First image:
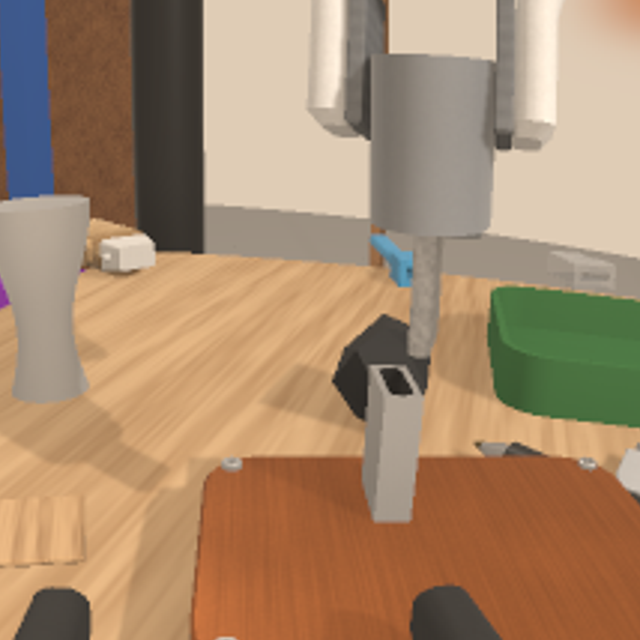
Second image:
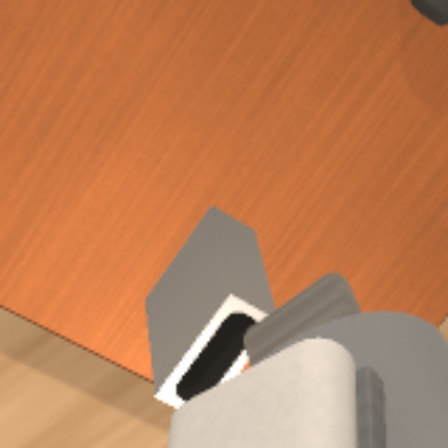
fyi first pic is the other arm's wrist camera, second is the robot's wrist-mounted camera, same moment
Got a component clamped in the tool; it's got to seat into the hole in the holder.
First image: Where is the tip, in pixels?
(423, 344)

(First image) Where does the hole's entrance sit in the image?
(395, 381)

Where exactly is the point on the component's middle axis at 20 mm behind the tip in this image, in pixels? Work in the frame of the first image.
(430, 214)

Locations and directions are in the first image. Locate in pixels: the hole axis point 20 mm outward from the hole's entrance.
(403, 268)

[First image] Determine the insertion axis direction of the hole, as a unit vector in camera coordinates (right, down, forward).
[0.02, 0.91, 0.41]

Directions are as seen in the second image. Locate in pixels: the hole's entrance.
(216, 359)

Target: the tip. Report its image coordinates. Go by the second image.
(296, 311)

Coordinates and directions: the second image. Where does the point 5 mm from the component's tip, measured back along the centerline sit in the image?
(304, 335)

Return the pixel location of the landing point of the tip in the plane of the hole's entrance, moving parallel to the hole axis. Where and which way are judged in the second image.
(281, 261)

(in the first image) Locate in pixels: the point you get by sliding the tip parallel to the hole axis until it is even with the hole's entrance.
(416, 413)

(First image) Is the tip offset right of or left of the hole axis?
right

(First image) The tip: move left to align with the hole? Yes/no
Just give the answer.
yes

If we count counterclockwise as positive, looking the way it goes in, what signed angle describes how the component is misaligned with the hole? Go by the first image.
-19°

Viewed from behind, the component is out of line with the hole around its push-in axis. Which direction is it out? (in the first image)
Clockwise

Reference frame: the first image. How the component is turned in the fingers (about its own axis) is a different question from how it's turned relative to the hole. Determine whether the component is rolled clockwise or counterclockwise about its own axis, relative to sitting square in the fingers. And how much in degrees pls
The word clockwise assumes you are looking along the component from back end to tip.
0°

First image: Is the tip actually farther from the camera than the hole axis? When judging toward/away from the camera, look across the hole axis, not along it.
no

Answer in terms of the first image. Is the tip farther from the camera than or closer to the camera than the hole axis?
closer

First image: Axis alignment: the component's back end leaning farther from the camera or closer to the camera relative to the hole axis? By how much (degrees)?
1° closer

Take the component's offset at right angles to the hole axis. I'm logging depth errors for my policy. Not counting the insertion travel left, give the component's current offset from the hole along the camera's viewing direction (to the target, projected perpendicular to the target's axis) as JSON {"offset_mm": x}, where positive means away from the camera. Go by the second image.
{"offset_mm": -11}

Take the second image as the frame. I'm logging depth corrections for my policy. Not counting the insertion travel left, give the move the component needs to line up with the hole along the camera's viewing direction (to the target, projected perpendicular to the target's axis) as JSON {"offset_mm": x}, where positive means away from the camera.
{"offset_mm": 11}
